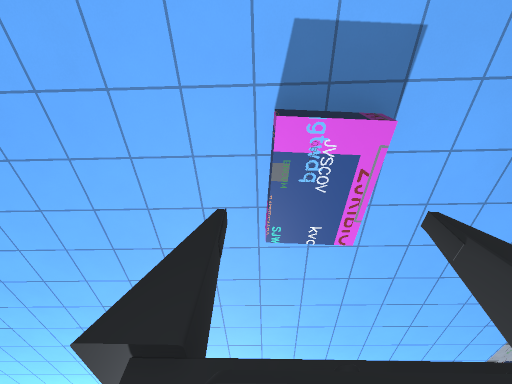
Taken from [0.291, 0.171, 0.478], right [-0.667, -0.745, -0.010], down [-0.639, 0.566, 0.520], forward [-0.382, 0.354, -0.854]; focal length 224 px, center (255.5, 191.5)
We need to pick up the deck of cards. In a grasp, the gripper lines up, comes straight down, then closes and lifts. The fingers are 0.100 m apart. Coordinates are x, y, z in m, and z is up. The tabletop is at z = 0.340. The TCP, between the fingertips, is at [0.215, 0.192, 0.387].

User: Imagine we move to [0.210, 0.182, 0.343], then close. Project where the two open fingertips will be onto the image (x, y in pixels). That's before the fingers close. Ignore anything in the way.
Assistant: [251, 173] and [401, 175]

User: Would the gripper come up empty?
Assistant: No
